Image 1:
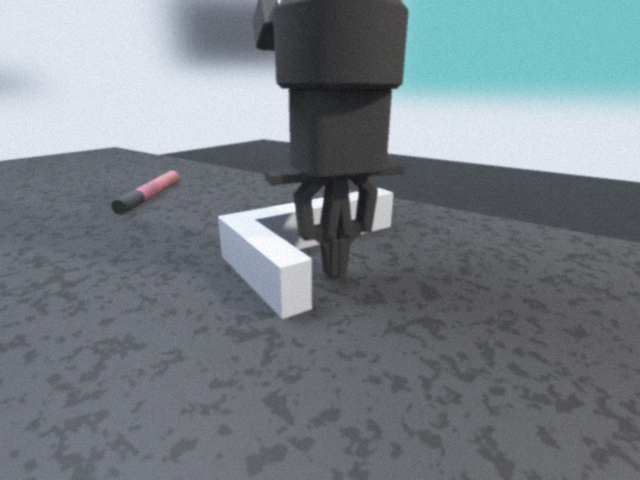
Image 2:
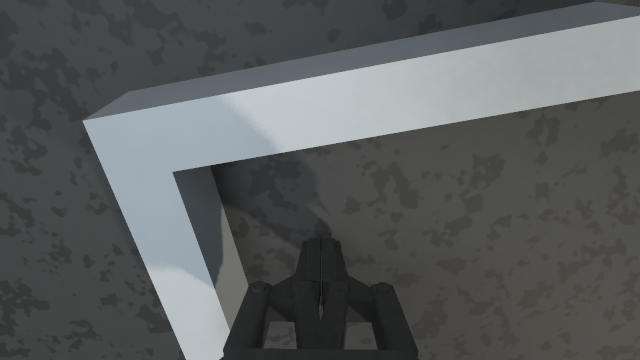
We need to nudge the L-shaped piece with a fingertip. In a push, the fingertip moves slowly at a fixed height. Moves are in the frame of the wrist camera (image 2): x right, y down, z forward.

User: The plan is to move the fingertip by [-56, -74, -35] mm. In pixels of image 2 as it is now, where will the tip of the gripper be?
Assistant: [151, 40]

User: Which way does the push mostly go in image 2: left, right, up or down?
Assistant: up

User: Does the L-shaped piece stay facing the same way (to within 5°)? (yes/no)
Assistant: no

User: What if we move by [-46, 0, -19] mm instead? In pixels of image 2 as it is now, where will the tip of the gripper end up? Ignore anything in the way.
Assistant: [195, 258]
